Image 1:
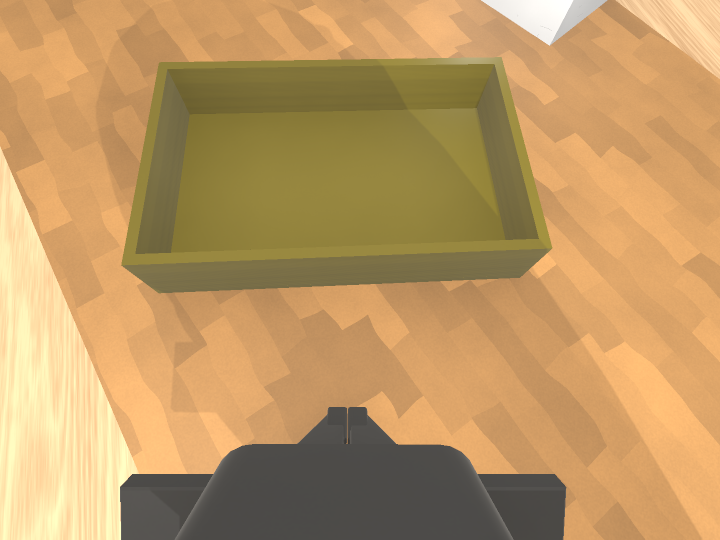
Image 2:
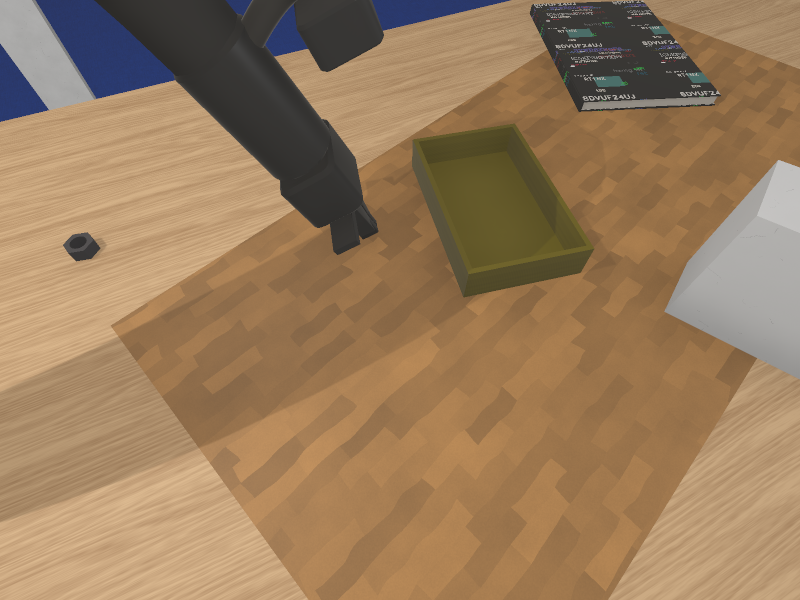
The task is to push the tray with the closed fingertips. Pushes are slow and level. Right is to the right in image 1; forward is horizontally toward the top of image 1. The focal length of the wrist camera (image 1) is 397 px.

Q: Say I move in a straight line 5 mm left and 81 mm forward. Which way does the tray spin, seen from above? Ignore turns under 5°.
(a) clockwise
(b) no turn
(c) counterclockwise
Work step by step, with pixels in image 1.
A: The push goes from (347, 426) to (337, 221).
In image 1, it goes mostly up.
The center of mass is at (338, 176).
The push's line passes through the center of mass.
Pushing up, through the center of mass, slides it with almost no turn.
Answer: b

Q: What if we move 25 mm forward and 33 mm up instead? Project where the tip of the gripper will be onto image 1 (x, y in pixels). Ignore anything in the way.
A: (348, 333)

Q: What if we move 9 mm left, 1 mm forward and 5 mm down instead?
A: (322, 423)

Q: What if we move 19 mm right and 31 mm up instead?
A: (416, 425)

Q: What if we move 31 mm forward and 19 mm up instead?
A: (348, 325)
